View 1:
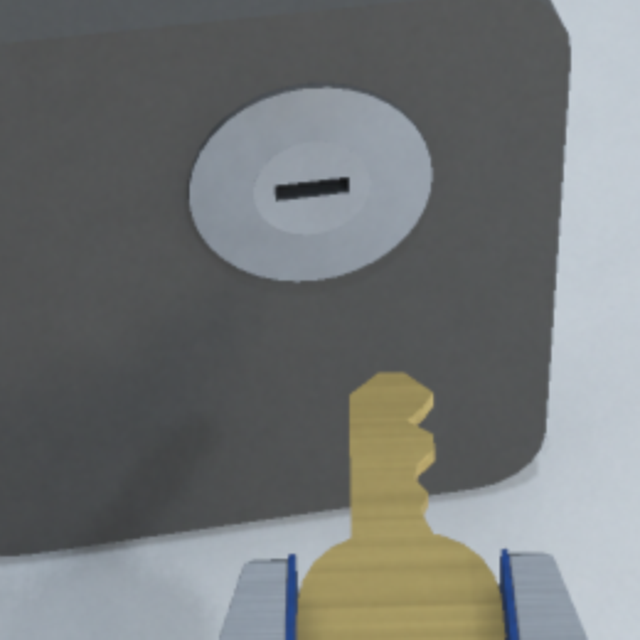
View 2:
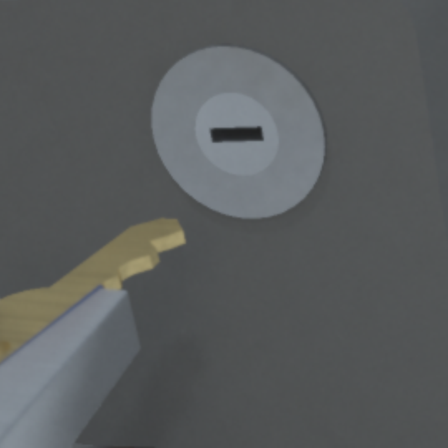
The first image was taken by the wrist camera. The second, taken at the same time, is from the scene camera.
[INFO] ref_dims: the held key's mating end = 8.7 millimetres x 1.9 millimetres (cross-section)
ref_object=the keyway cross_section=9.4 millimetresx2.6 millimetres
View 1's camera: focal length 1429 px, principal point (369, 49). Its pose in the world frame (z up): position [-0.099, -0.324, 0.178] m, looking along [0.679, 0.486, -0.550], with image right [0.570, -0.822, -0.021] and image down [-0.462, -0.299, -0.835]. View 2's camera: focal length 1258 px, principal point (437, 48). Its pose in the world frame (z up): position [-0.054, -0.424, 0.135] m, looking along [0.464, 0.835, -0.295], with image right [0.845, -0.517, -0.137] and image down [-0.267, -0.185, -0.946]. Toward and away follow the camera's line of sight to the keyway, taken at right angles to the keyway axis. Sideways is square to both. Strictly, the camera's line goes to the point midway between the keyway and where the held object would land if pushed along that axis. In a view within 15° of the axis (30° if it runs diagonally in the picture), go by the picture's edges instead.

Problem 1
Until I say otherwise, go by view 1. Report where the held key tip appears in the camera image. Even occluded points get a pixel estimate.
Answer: (391, 379)
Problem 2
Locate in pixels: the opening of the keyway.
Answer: (312, 188)
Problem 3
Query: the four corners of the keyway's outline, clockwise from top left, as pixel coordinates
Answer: (274, 185), (348, 176), (349, 192), (275, 201)
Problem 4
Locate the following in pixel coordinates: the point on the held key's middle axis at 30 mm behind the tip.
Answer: (400, 630)
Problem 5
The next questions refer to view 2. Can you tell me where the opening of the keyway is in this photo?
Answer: (236, 134)
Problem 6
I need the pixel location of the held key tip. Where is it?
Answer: (170, 225)
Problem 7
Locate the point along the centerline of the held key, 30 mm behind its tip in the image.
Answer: (26, 337)
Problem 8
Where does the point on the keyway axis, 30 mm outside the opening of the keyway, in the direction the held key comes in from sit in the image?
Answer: (154, 214)
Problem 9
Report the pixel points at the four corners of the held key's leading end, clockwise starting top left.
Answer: (161, 218), (176, 219), (179, 231), (163, 230)
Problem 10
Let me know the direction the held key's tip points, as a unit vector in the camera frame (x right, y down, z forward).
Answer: [0.39, -0.32, 0.86]
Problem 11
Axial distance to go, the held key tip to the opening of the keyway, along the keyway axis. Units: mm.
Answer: 33.3 mm
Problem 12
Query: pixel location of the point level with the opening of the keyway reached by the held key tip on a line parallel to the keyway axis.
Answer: (259, 133)
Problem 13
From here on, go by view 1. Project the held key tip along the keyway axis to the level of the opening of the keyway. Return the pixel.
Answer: (344, 185)
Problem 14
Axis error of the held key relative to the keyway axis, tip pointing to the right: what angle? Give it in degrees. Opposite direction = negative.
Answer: 8.4
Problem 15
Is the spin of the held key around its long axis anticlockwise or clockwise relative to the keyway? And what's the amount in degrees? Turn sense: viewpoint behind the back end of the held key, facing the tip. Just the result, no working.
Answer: 0.0°
